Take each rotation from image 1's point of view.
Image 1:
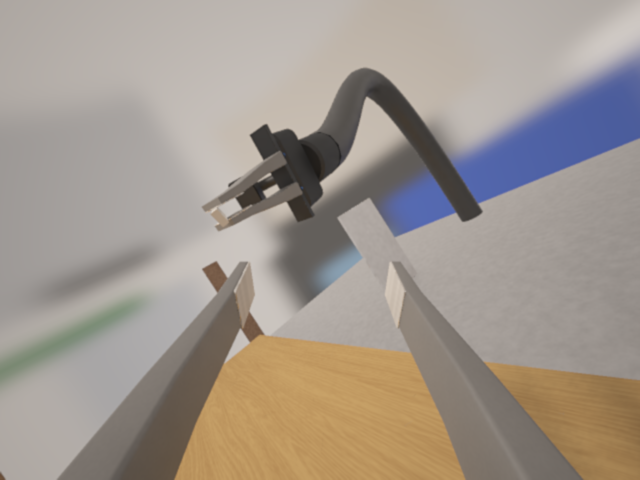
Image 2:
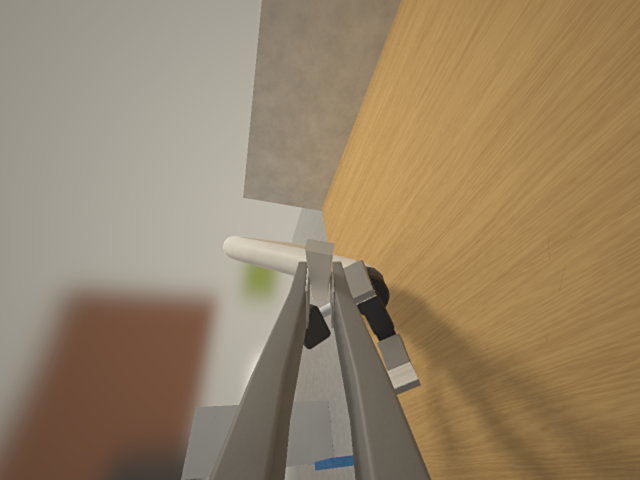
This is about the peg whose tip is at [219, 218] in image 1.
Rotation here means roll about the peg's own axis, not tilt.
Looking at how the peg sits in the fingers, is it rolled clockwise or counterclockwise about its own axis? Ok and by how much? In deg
Counterclockwise, 11°
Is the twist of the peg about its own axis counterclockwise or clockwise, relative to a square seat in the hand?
Counterclockwise
